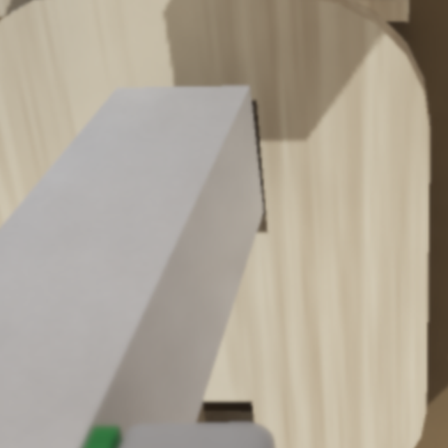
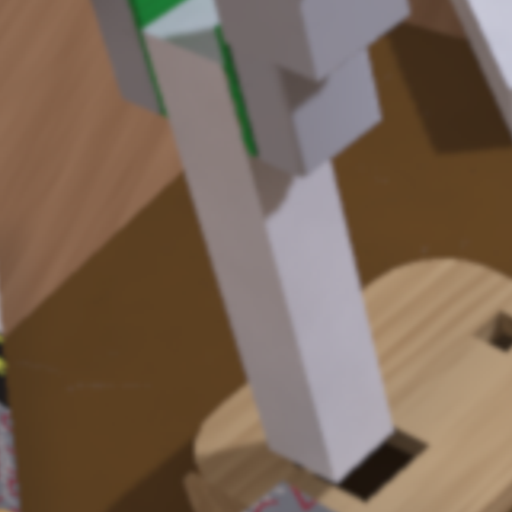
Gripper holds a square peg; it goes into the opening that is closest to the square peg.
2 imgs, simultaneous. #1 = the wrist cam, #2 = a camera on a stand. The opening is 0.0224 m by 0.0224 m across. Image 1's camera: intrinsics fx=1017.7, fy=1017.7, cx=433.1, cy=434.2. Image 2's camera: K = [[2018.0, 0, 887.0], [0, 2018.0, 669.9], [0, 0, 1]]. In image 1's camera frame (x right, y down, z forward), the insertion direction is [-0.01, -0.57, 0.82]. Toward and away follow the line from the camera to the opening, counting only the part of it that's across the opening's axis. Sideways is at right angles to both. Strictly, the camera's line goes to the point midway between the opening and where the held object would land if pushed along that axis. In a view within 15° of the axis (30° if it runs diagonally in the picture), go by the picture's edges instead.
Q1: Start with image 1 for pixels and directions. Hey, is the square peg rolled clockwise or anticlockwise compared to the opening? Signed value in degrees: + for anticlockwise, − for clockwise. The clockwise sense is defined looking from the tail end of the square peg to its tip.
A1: 1.3
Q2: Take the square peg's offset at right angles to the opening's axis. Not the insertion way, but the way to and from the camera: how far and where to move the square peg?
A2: 6 mm farther from the camera
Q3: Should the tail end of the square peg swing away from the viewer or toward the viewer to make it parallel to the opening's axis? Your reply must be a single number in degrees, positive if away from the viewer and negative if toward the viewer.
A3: 0.0
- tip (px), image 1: (192, 151)
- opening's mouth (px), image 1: (193, 167)
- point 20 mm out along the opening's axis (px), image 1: (169, 216)
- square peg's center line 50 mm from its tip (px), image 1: (112, 302)
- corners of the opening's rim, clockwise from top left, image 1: (113, 98), (256, 99), (267, 232), (135, 231)
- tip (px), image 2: (331, 439)
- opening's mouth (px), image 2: (362, 454)
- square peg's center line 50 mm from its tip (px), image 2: (285, 268)
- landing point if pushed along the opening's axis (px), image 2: (338, 465)
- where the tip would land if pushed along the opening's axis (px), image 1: (202, 133)
